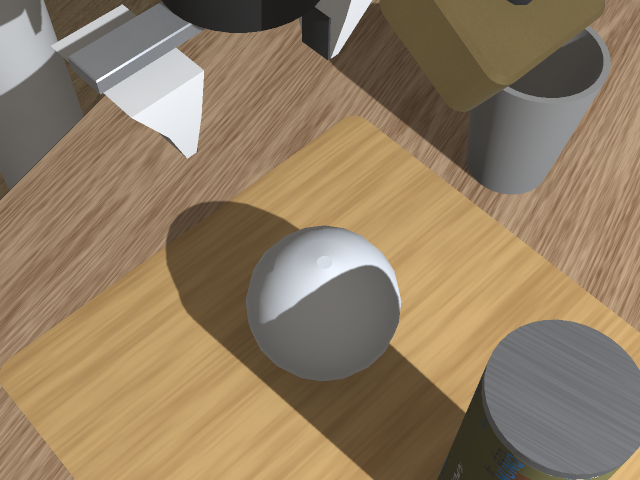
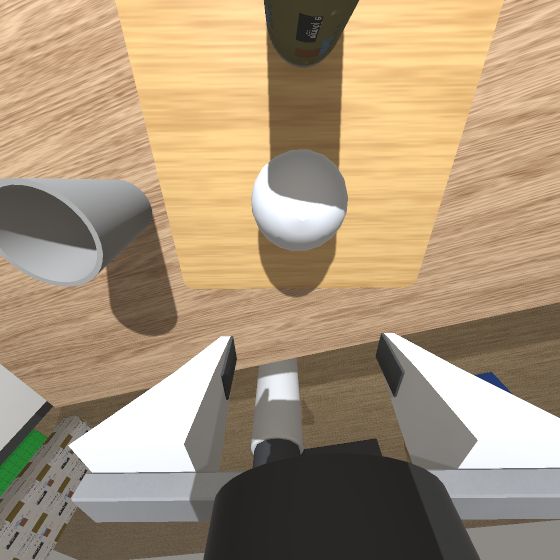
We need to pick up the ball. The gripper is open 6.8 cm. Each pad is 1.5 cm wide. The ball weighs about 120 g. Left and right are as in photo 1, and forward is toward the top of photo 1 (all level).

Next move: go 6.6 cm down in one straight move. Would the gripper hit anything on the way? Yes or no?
No
